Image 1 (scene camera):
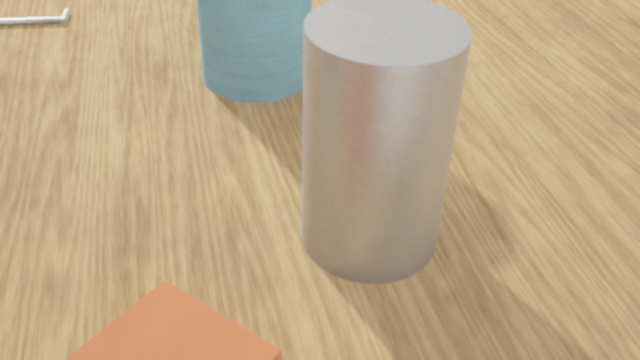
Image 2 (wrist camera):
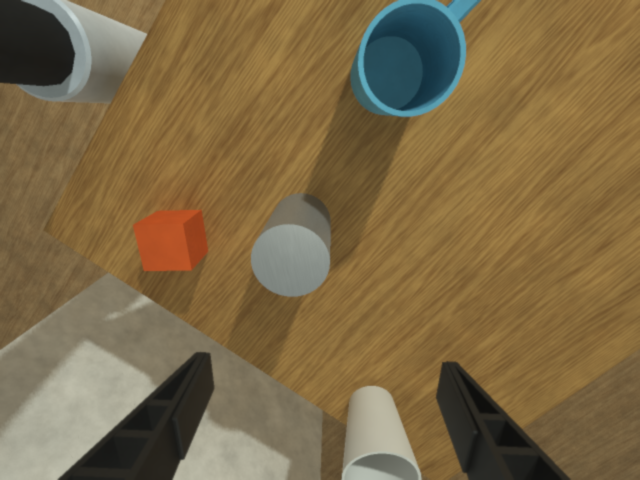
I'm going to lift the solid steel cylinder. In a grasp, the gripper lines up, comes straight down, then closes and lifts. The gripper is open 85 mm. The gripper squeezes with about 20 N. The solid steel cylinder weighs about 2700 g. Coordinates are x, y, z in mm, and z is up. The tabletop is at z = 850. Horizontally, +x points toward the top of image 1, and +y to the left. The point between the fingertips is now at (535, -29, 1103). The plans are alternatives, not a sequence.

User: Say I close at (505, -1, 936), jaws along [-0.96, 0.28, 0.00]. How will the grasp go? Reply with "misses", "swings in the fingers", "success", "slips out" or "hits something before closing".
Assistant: slips out

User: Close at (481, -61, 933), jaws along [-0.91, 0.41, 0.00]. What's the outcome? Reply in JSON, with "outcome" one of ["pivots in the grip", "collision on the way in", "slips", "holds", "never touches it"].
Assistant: {"outcome": "slips"}

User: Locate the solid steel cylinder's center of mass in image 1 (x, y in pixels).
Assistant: (377, 142)

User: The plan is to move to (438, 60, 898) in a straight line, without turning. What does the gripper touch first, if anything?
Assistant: The solid steel cylinder

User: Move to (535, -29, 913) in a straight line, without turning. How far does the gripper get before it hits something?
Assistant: About 148 mm

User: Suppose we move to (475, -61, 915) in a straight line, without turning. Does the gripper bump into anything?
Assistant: No.
